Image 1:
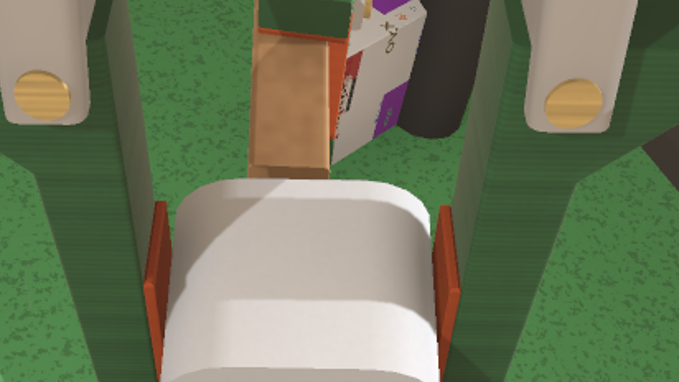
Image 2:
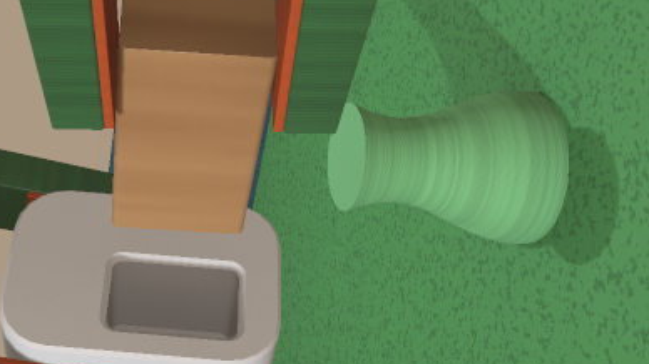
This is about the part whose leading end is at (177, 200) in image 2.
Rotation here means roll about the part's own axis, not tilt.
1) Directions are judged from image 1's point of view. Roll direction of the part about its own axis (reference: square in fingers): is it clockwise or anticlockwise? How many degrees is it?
0.0 degrees
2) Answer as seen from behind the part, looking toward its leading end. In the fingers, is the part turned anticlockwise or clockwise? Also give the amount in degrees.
0.0 degrees
